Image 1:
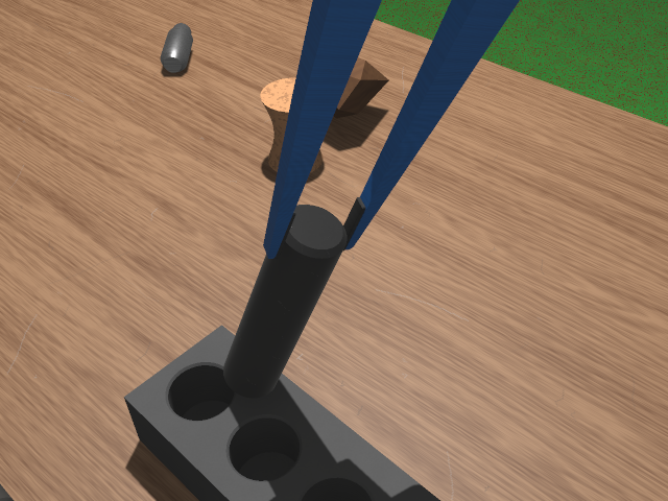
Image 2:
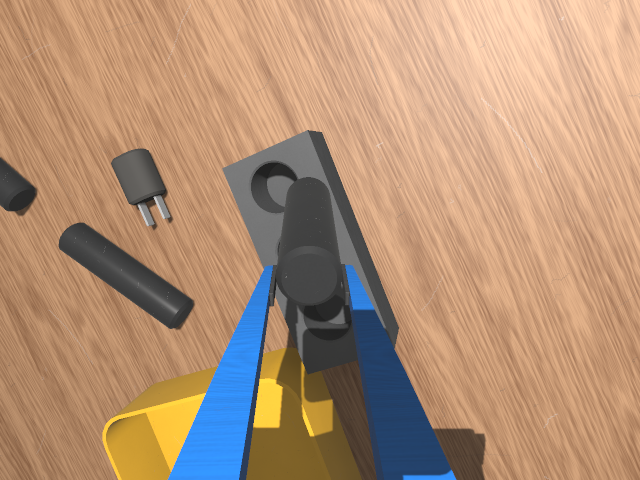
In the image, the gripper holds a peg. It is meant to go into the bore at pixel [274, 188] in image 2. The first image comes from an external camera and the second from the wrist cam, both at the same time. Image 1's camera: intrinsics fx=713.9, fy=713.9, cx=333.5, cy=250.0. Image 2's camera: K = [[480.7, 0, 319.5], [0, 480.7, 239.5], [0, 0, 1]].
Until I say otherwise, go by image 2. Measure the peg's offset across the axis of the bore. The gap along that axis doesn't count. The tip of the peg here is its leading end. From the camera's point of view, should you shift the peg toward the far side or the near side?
The far side
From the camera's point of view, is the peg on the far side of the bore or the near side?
The near side
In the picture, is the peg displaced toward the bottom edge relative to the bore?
Yes
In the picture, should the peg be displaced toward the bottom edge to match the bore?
No
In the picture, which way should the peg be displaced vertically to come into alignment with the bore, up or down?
Up
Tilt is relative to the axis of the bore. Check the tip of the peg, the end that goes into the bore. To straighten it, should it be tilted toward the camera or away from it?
Toward the camera
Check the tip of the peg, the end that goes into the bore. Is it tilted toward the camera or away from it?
Away from it
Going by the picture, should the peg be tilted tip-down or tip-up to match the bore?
tip-down
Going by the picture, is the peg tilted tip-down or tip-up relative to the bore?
tip-up
